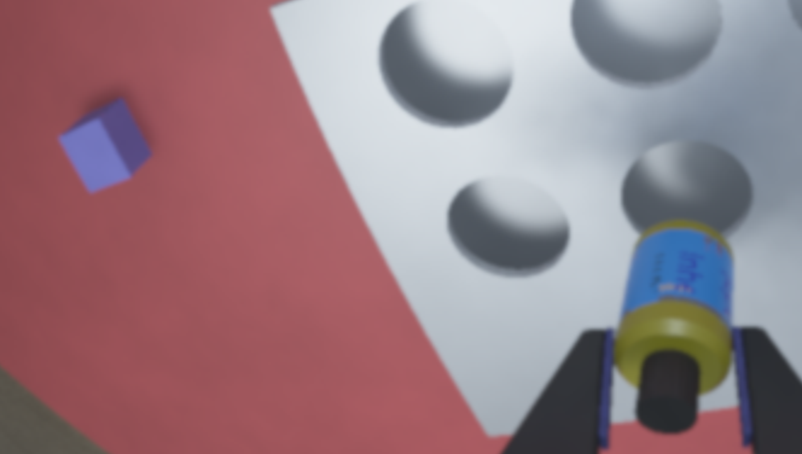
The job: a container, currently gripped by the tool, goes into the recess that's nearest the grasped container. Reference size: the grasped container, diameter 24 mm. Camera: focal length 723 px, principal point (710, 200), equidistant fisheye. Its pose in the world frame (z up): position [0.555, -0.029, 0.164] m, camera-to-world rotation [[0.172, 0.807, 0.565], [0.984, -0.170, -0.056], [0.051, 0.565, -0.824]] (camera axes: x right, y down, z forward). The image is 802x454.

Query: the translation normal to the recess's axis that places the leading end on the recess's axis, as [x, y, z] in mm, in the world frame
[-8.2, 2.7, 0.0]
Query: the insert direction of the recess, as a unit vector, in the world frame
[0.00, 0.00, -1.00]
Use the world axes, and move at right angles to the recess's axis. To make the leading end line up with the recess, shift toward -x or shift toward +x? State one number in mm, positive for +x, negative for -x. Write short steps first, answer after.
Move to the right ≈ 1.3 mm, along [0.16, 0.99, 0.00]
Move away from the viewer ≈ -8.5 mm, along [0.99, -0.16, 0.00]
x: 1.3 × 0.16 + -8.5 × 0.99 = -8.2 mm
Final answer: -8.2
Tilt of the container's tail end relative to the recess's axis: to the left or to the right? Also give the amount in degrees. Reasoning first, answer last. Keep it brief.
Leading end at (683, 256)
30 mm back along its center line: (673, 348)
If it were straight, that would be at (686, 348)
The difference has a component of 13.4 px to the left
At about 4.91 px/mm, that's 13.4 / 4.91 = 2.7 mm
Its tail end leans asin(2.7 / 30) = 5° that way, so its leading end points to the right
Final answer: 5° left
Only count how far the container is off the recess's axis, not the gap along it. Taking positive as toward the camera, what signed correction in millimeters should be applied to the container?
+8.5 mm
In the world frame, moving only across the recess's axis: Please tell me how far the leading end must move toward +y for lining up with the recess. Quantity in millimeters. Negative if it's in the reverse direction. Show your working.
Move to the right ≈ 1.3 mm, along [0.16, 0.99, 0.00]
Move away from the viewer ≈ -8.5 mm, along [0.99, -0.16, 0.00]
y: 1.3 × 0.99 + -8.5 × -0.16 = 2.6 mm
Final answer: 2.6
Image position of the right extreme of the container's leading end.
(725, 256)
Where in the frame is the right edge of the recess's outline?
(752, 195)
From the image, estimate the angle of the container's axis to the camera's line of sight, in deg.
39
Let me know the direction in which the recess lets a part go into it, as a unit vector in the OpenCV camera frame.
[-0.05, -0.57, 0.82]
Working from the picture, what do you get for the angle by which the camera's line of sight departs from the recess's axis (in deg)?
34
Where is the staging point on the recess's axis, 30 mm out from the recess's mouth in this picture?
(690, 279)
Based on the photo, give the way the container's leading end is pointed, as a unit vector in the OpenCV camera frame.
[0.04, -0.57, 0.82]
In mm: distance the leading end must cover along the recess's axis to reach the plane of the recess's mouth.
11.6 mm
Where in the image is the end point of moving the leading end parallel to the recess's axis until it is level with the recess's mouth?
(682, 226)
